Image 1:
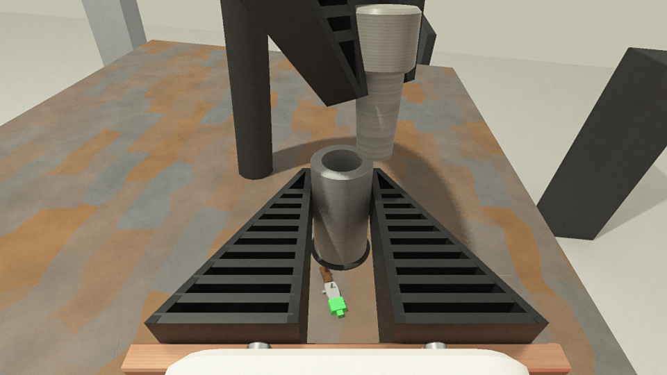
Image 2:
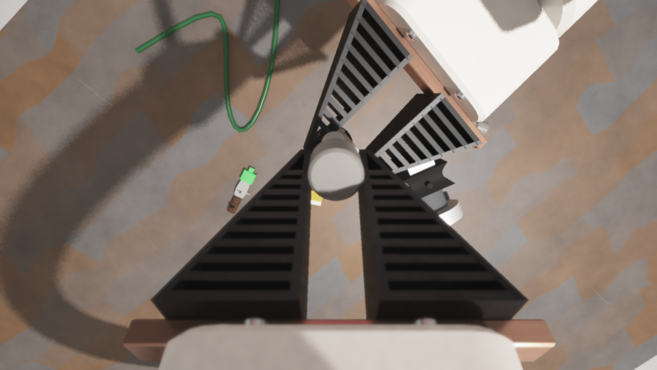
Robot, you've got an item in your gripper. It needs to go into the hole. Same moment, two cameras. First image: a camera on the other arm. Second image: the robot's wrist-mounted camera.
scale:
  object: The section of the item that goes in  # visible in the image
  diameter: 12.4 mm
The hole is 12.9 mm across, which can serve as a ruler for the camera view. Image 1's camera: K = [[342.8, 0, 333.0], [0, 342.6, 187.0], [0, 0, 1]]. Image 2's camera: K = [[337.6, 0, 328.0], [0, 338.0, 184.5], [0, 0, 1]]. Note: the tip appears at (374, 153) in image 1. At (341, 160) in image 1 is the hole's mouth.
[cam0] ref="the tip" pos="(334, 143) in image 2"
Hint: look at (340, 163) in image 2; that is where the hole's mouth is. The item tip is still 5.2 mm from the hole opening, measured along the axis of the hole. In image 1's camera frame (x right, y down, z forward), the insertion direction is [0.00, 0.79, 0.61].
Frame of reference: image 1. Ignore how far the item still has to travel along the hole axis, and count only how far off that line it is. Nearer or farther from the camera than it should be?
nearer
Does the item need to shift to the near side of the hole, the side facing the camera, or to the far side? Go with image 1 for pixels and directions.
far
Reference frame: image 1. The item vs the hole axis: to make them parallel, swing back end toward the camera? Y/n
Yes
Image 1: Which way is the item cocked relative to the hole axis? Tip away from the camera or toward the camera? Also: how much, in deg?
6° toward
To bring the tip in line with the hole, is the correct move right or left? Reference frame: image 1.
Left
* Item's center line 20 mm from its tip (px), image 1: (379, 85)
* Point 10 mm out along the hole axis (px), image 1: (342, 131)
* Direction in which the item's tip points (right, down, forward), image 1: [0.00, 0.85, 0.53]
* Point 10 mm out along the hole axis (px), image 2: (343, 169)
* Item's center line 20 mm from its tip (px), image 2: (334, 158)
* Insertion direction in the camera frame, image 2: [-0.08, -0.30, 0.95]
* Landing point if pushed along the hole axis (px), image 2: (332, 141)
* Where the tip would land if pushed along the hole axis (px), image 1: (372, 168)
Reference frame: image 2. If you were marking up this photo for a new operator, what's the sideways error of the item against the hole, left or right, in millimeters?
Left, 3.3 mm
